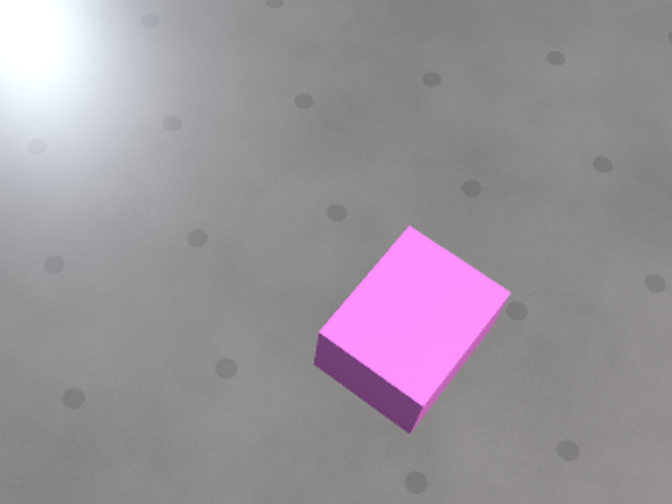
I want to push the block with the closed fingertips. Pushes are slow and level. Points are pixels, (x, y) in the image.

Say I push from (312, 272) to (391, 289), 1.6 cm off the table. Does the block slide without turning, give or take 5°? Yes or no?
No
